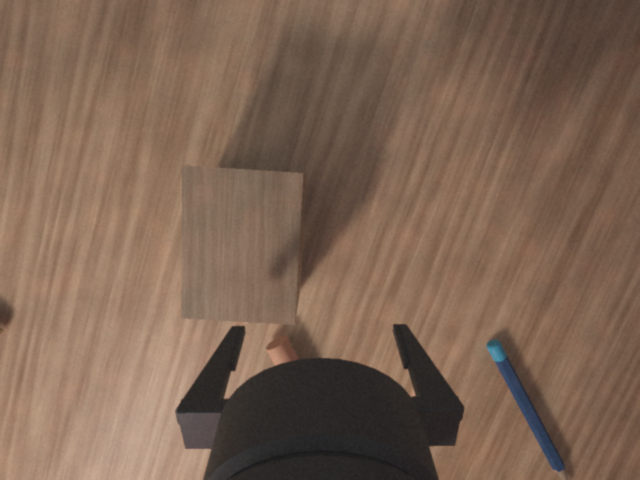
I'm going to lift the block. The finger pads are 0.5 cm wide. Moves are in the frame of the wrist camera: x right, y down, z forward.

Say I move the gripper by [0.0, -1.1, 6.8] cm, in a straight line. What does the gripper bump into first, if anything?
The block

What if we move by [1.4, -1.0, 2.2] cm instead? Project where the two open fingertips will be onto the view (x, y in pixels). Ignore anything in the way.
[279, 300] and [410, 298]

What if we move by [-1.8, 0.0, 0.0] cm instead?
[207, 328] and [354, 327]
